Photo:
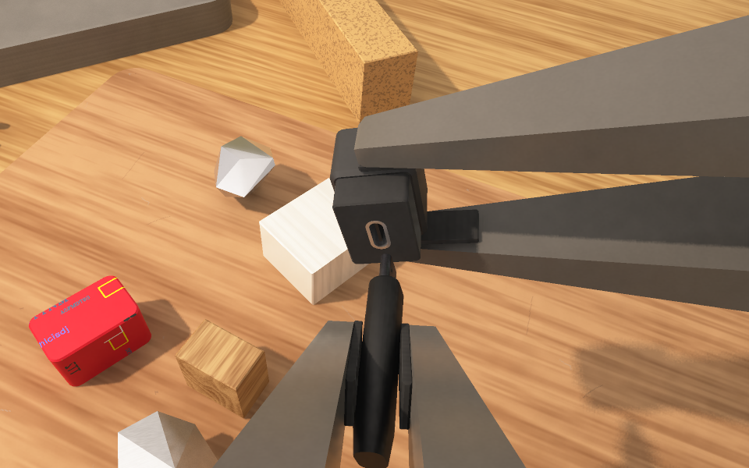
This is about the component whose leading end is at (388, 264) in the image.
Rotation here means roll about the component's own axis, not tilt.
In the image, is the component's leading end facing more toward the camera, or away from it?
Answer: Away
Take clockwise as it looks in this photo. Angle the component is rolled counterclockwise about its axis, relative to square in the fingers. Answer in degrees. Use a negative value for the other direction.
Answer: 13.8
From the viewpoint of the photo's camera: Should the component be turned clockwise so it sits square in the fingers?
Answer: Yes
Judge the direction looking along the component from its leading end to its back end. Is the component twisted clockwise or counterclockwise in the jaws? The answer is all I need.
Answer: Clockwise
